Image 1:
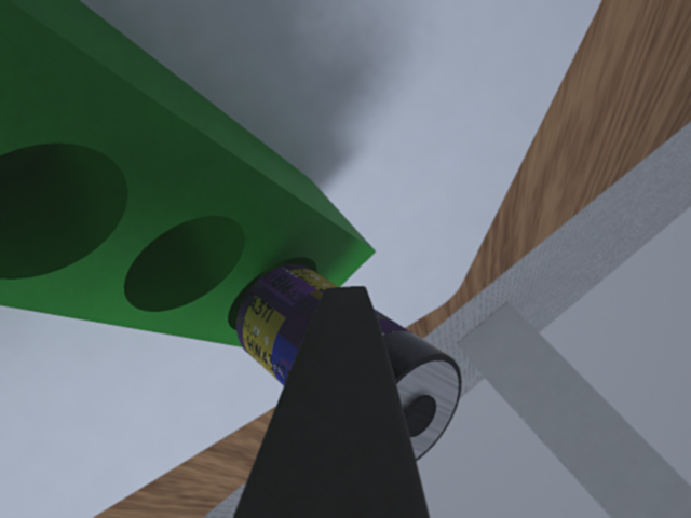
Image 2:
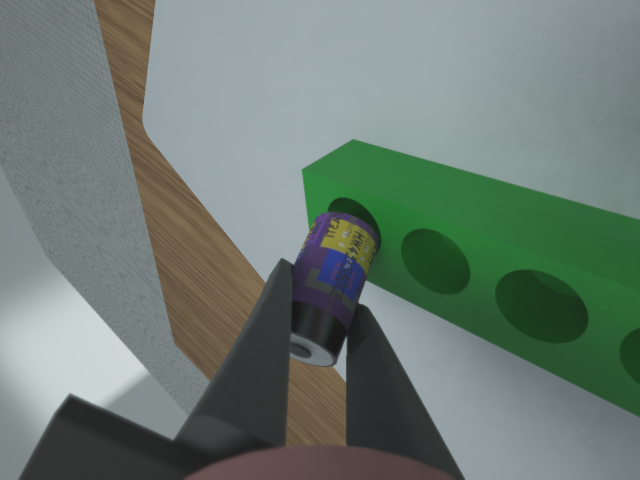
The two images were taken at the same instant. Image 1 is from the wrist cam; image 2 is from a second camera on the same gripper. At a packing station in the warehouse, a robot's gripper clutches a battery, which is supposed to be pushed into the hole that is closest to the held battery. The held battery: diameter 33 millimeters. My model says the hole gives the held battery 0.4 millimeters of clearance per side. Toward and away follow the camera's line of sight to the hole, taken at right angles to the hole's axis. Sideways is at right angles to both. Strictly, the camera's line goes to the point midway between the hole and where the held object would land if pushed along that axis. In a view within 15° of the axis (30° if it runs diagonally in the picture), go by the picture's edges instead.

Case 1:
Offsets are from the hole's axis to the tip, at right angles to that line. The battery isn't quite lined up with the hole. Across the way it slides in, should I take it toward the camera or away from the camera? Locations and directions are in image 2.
away

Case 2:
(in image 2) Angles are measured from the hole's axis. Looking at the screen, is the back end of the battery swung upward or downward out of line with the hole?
downward
